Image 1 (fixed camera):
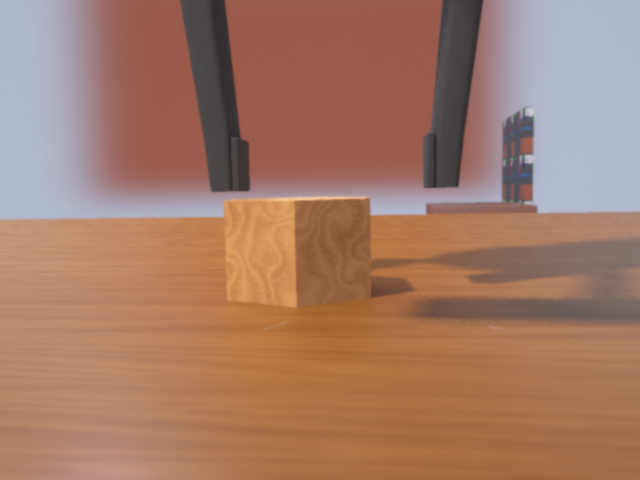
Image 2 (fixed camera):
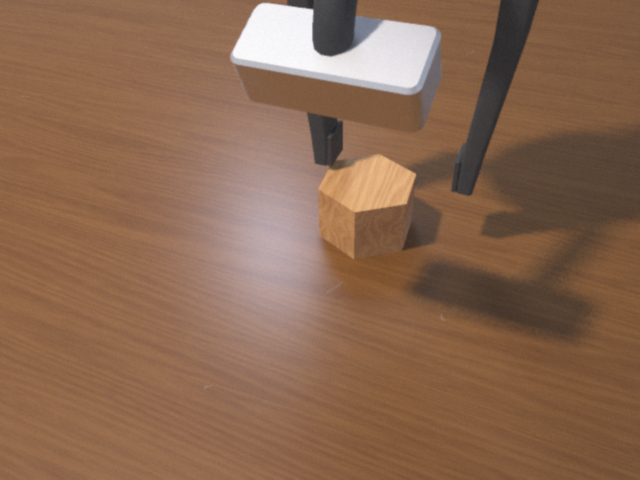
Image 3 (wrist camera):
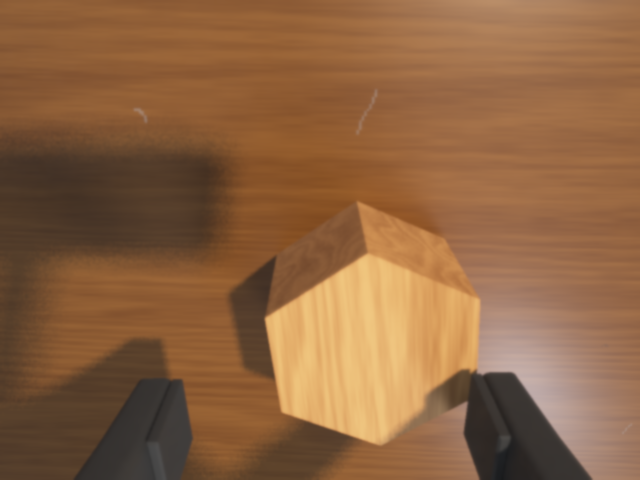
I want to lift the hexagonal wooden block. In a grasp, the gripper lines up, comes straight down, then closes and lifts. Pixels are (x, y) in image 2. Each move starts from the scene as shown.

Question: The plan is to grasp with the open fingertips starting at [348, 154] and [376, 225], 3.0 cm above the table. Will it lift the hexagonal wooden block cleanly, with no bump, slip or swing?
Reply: Yes

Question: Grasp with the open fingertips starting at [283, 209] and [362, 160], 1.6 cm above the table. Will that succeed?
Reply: No

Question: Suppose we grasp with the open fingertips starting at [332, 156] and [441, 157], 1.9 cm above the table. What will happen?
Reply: The fingers miss it, and close on air.
